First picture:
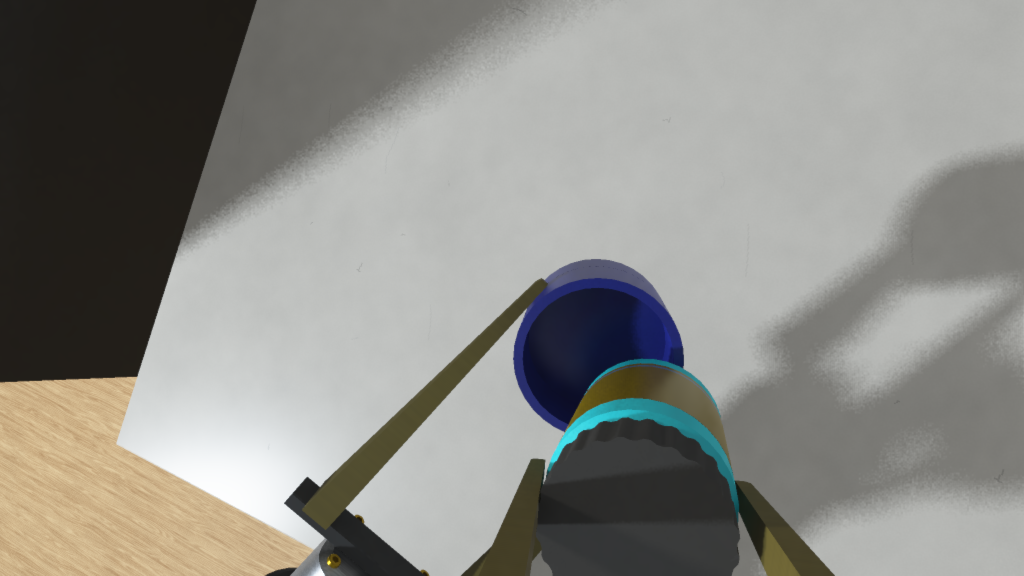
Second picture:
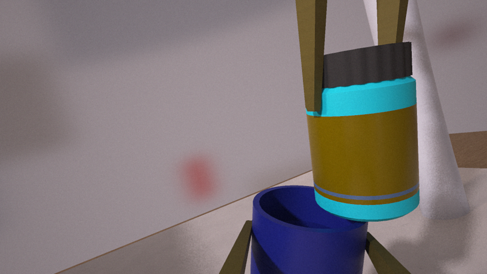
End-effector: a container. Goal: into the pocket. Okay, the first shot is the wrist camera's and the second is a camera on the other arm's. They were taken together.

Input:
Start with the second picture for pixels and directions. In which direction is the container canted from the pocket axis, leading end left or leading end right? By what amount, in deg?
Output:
Right, 9°
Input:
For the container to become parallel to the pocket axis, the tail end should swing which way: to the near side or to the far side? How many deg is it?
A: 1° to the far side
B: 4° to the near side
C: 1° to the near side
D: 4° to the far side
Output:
D
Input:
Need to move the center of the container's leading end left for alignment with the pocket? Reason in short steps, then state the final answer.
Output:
Leading end at [364, 200], pocket at [308, 204]
Gap along the axis ≈ 5.2 mm
Pushed straight in, it lands at [362, 211]
Its miss has a component of 55.1 px right
Scale that way ≈ 2.29 px/mm
Offset = 55.1 / 2.29 = 24.1 mm
Answer: Yes
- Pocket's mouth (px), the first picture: [597, 361]
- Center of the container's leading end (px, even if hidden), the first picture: [648, 425]
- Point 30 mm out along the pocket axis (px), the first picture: [599, 398]
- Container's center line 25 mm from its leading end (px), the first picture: [643, 457]
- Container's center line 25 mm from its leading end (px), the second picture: [360, 146]
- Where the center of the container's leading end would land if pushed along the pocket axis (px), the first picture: [646, 417]
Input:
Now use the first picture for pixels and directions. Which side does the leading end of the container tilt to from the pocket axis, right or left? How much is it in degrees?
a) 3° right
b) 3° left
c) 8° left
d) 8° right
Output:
d
